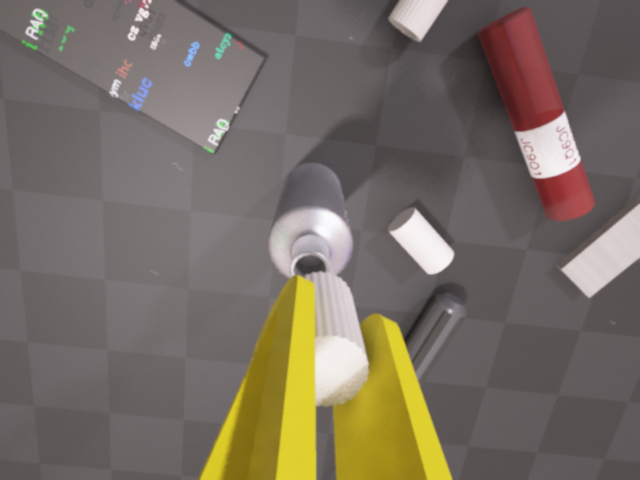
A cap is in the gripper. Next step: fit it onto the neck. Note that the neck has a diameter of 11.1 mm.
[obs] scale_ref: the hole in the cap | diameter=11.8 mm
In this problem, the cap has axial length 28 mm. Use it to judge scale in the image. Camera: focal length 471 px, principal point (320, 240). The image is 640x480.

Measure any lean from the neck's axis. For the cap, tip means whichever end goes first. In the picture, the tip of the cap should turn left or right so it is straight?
right

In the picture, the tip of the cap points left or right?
left

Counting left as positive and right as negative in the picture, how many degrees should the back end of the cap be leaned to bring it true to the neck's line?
2°

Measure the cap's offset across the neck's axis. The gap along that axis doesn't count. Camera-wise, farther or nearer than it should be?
Nearer

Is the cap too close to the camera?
Yes.

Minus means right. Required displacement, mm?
2.5 mm

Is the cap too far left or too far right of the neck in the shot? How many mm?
Right, 2.5 mm
